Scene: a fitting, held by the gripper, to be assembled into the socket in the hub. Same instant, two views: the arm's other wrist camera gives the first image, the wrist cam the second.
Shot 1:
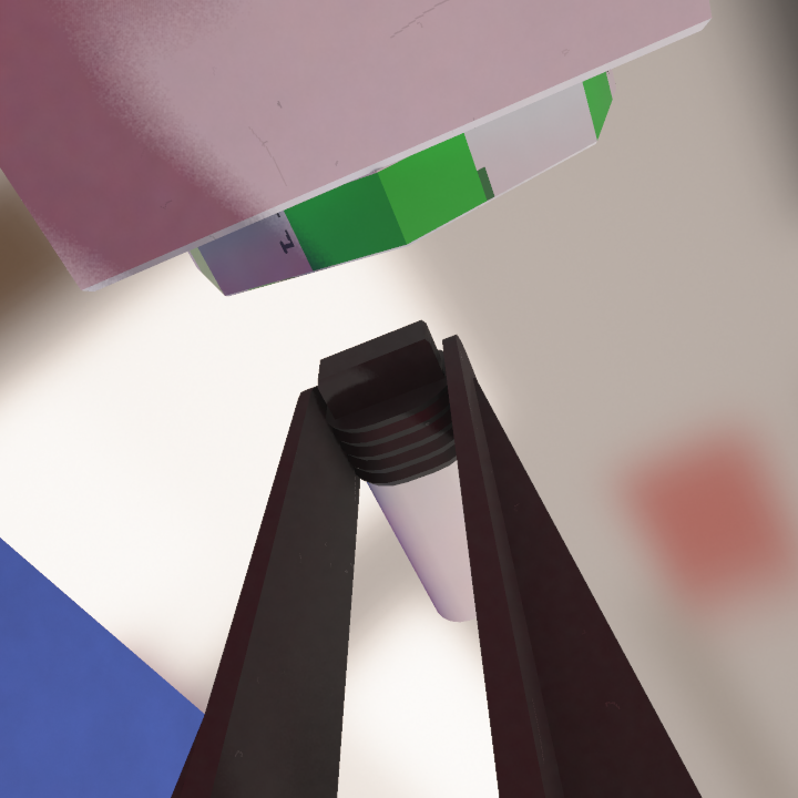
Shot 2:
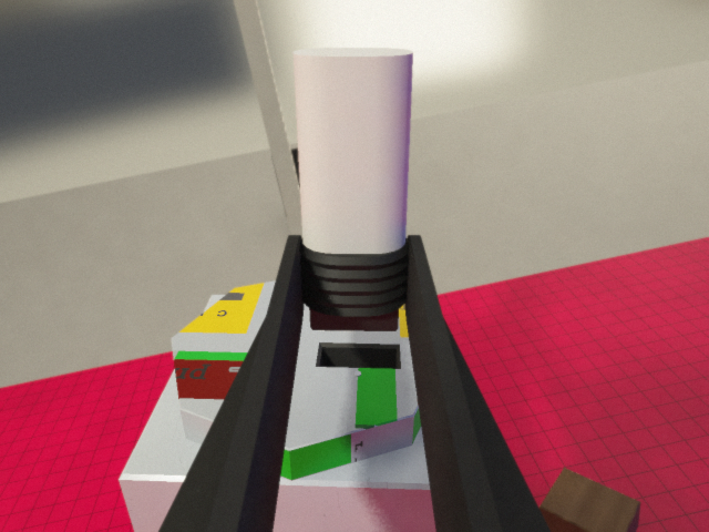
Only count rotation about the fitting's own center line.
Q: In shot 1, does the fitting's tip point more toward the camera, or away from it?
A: toward
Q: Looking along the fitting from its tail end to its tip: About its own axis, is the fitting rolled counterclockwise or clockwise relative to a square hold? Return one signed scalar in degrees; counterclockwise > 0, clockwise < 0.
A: -2
